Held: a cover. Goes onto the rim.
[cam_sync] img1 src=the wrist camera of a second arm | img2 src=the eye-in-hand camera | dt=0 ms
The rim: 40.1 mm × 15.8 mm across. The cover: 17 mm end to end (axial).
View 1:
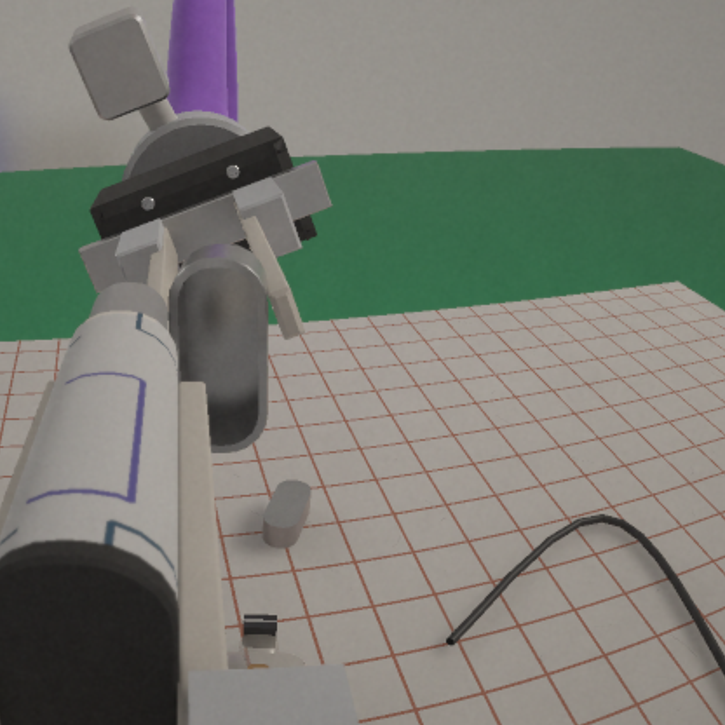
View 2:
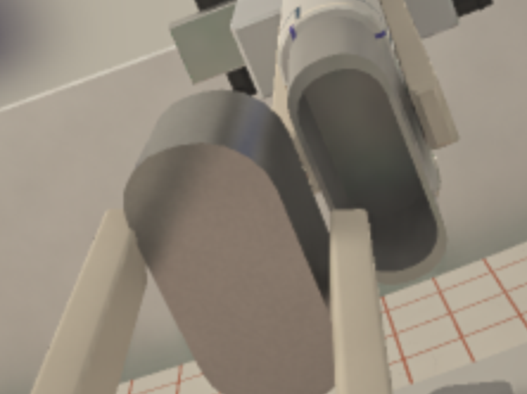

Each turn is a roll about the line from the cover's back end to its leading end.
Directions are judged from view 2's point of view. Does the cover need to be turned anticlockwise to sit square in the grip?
No
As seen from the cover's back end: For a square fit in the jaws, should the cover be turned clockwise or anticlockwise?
Clockwise
